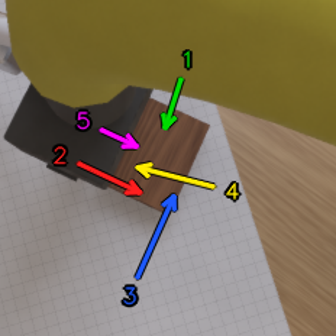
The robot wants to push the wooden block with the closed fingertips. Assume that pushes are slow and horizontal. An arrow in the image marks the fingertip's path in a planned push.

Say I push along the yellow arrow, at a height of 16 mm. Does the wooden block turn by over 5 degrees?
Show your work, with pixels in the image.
The push goes from (213, 186) to (138, 167).
In the image, it goes mostly left.
The center of mass is at (156, 156).
The push's line passes below the center of mass.
Pushing left, below the center of mass, turns it clockwise.
Answer: Yes.
